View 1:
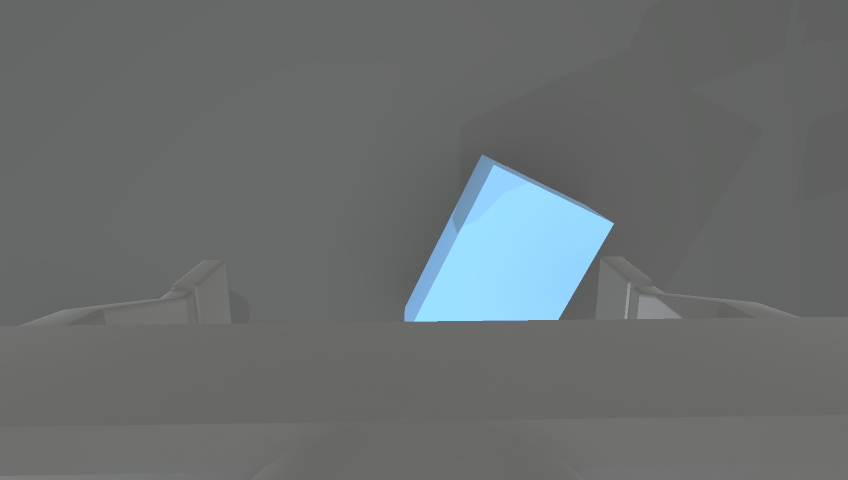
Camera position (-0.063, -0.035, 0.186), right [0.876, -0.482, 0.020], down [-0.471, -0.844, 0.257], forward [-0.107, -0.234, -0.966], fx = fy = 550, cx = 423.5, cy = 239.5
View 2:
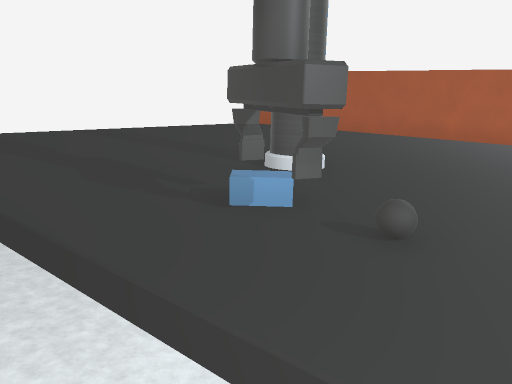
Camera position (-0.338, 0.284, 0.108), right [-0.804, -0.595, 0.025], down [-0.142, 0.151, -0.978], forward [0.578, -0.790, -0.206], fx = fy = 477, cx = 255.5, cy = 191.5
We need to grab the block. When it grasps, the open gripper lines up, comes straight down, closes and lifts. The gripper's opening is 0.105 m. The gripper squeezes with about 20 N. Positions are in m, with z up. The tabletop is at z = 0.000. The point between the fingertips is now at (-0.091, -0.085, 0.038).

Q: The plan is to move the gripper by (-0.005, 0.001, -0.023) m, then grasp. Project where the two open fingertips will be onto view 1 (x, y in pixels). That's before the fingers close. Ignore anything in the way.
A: (236, 280) and (557, 277)

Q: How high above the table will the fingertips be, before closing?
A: 0.015 m

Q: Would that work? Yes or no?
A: No
